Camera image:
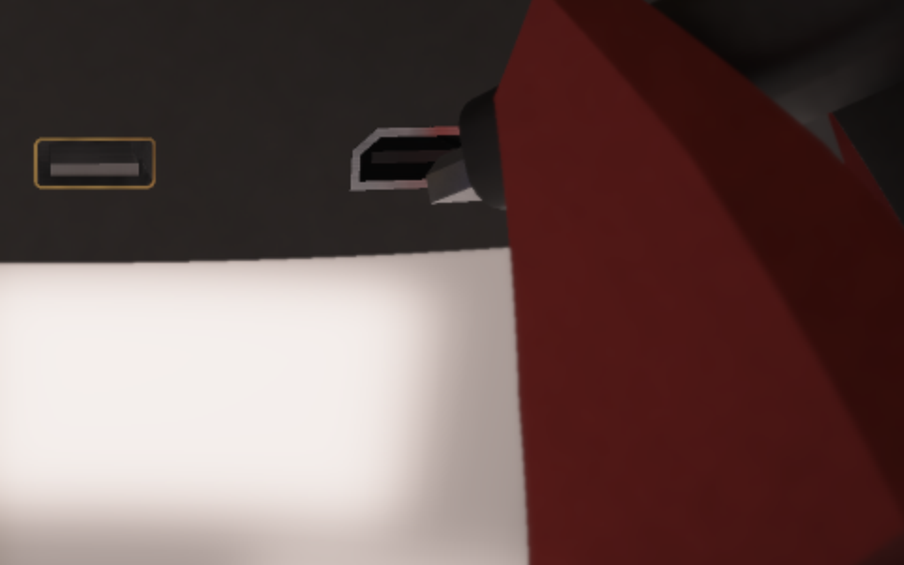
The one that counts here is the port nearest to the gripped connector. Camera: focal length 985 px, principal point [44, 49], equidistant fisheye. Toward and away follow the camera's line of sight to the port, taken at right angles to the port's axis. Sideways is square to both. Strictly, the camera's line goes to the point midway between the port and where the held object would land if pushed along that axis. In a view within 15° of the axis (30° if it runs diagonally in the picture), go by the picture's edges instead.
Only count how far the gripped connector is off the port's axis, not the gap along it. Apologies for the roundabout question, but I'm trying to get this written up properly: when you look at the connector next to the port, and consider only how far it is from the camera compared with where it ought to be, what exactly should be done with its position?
Move it farther from the camera
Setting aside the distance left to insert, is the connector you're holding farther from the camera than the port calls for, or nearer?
Nearer
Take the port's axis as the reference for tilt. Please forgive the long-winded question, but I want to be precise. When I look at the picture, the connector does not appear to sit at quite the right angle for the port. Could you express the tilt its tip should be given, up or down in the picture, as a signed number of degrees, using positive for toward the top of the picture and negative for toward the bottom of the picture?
+33°
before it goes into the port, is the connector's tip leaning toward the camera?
yes
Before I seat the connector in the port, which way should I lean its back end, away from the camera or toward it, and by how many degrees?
Toward the camera, by 3 degrees.
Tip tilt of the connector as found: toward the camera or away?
As found, the tip is tilted 3° toward the camera.
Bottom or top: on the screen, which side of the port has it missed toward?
top
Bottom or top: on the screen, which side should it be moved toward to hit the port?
bottom
